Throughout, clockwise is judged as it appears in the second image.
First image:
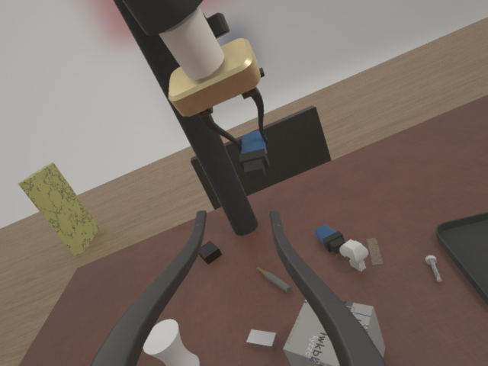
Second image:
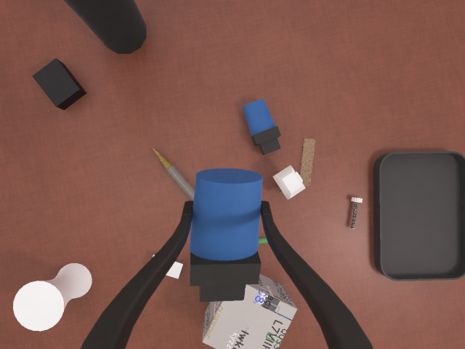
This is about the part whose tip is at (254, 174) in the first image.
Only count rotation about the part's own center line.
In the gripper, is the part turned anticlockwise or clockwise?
Anticlockwise
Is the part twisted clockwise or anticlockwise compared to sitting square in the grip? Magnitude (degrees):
Anticlockwise, 6°
